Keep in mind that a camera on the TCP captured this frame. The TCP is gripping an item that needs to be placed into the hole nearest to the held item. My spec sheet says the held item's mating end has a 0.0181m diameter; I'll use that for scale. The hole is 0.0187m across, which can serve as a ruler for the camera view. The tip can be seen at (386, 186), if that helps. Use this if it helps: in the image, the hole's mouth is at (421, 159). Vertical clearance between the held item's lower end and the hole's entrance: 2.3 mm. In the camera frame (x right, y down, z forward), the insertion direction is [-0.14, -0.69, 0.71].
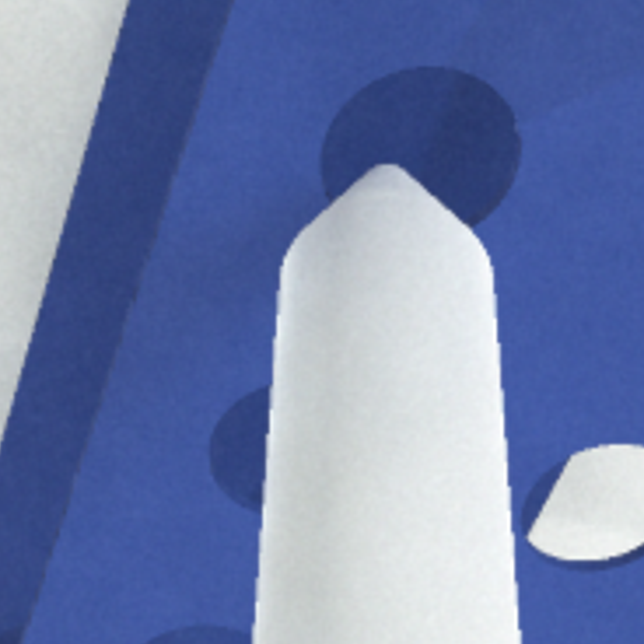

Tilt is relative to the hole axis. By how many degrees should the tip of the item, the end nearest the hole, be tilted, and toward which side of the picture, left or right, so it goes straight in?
8° to the left
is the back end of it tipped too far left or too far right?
left
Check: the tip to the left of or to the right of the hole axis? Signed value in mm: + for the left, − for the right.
3.7
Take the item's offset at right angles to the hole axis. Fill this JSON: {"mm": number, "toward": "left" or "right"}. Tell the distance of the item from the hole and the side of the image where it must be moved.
{"mm": 3.7, "toward": "right"}
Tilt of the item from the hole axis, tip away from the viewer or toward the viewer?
away
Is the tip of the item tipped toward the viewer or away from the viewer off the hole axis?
away
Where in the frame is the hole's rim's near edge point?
(397, 71)
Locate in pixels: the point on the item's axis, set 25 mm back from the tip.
(386, 350)
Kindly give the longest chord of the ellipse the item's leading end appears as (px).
50 px
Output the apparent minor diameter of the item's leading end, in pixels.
43 px
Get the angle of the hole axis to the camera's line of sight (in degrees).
33°
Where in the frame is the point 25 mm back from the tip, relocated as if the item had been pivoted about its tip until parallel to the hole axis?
(429, 352)
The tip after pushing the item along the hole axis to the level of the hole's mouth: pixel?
(383, 172)
